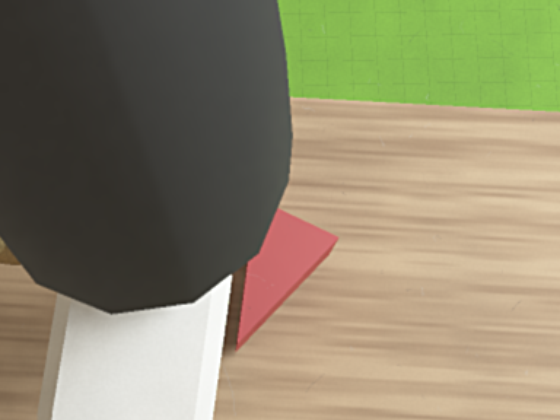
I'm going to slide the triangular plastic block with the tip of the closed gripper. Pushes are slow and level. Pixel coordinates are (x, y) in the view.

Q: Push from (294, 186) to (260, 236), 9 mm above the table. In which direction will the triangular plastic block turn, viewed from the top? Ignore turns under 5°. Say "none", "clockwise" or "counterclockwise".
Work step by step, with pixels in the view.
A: In the view, it goes mostly down.
The center of mass is at (275, 267). Projected to the push's height, it's at (273, 271).
The push's line passes left of the center of mass.
Pushing down, left of the center of mass, turns it counterclockwise.
Answer: counterclockwise
